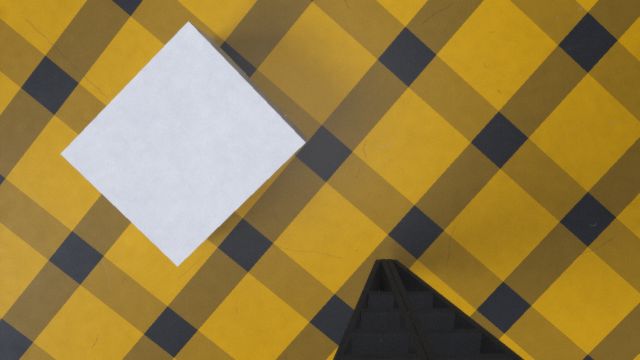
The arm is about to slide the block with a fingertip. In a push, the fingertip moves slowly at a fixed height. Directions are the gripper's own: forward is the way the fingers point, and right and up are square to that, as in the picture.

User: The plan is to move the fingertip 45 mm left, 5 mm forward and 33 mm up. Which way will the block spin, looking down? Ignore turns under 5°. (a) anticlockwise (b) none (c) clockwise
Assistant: b

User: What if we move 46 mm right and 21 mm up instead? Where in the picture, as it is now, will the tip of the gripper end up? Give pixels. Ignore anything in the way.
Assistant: (541, 209)

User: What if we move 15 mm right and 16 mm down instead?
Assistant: (431, 318)

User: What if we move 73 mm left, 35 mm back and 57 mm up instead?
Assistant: (60, 103)

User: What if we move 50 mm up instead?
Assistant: (392, 114)
